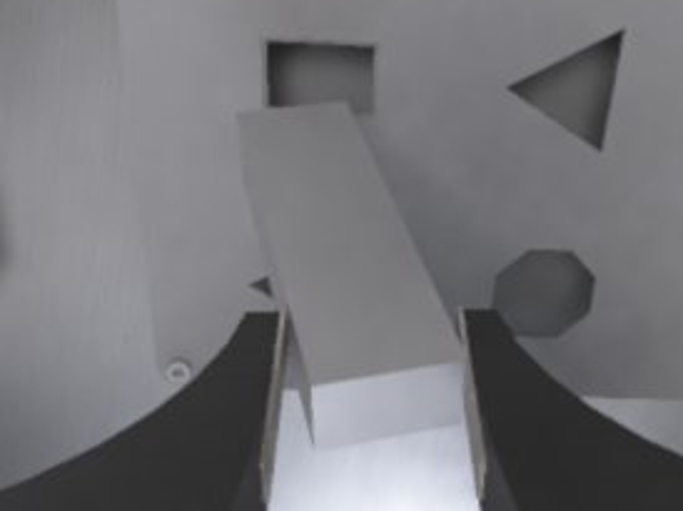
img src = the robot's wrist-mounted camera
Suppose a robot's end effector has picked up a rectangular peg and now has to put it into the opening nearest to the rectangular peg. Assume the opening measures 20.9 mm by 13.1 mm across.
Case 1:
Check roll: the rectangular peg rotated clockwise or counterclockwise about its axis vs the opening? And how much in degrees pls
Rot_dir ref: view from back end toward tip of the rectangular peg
counterclockwise, 3°
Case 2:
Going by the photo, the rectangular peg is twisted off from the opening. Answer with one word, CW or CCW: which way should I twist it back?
CW
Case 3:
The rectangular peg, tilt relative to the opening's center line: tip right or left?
left
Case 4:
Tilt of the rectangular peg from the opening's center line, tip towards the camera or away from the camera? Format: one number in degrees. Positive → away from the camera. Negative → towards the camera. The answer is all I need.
-8
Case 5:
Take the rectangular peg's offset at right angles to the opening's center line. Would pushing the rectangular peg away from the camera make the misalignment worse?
Yes
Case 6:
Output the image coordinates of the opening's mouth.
[320, 78]
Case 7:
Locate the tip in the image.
[292, 137]
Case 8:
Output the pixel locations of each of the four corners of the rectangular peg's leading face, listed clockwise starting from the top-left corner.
[234, 112], [346, 101], [346, 160], [240, 172]
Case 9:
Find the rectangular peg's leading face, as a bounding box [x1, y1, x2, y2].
[234, 101, 346, 172]
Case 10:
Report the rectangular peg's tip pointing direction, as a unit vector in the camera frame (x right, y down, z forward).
[-0.27, -0.66, 0.70]
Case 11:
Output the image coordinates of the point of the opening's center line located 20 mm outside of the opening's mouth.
[315, 111]
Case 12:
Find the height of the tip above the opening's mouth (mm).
15 mm
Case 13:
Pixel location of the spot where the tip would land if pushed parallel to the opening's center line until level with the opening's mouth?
[298, 111]
